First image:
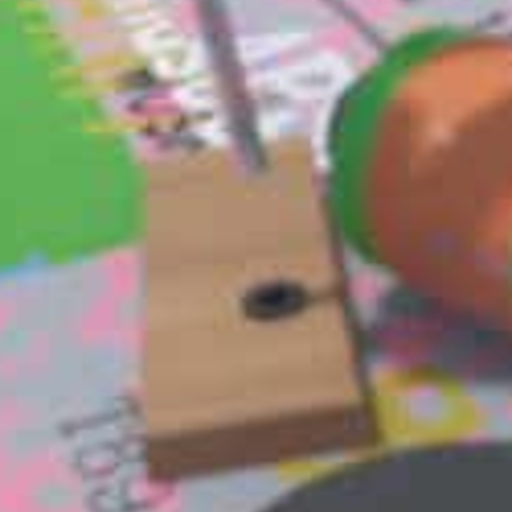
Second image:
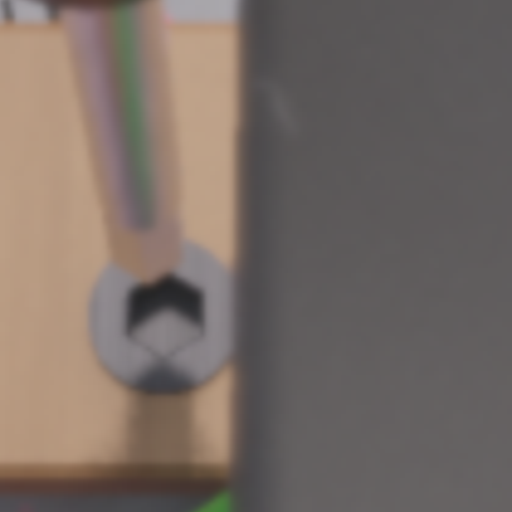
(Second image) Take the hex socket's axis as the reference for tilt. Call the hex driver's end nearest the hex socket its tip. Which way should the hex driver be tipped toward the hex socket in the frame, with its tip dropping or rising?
rising
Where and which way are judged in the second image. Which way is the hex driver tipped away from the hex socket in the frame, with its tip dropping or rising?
dropping
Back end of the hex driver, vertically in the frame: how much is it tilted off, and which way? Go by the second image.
5°, up
